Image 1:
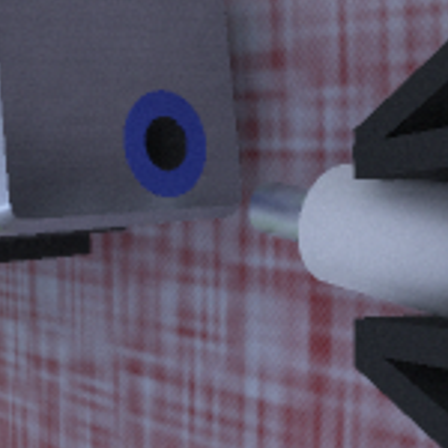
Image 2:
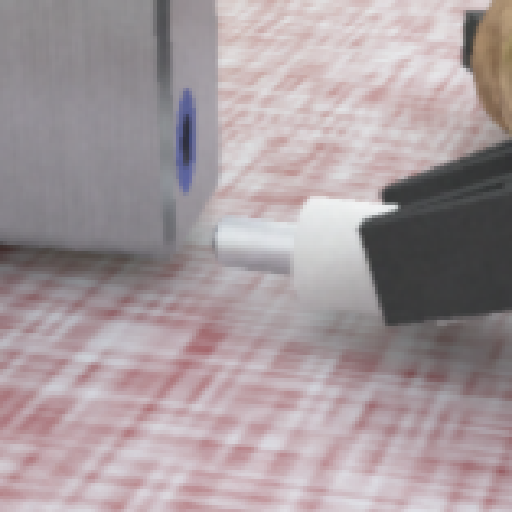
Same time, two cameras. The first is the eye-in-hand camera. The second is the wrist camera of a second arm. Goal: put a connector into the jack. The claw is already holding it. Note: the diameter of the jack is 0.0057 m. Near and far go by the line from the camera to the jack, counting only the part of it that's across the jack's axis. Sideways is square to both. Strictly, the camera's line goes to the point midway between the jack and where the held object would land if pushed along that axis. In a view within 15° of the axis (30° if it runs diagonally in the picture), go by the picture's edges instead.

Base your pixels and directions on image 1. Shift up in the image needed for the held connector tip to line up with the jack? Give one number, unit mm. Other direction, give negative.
7.7

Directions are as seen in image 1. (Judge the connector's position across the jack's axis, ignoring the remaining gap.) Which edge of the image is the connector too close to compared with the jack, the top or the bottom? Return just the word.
bottom

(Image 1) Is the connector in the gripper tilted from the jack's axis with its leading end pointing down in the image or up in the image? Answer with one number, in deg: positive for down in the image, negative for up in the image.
-13

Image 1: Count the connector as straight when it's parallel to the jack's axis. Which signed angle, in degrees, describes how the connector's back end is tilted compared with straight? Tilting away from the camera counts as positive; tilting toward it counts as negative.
-3°

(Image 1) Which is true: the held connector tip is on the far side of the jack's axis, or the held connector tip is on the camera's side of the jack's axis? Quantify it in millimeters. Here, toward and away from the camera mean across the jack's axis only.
7.8 mm to the far side

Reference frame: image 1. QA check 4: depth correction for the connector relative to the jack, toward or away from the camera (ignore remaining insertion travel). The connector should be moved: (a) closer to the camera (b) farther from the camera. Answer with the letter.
a
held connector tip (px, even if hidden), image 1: (263, 205)
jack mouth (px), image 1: (166, 143)
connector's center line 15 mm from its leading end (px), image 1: (370, 231)
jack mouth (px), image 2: (186, 141)
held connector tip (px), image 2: (219, 240)
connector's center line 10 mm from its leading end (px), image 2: (302, 250)
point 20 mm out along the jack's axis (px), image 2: (362, 157)
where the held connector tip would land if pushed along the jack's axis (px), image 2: (175, 236)
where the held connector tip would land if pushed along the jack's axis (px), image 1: (230, 208)

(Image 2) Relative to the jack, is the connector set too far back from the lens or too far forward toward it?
Too far forward toward the lens, 4.4 mm.
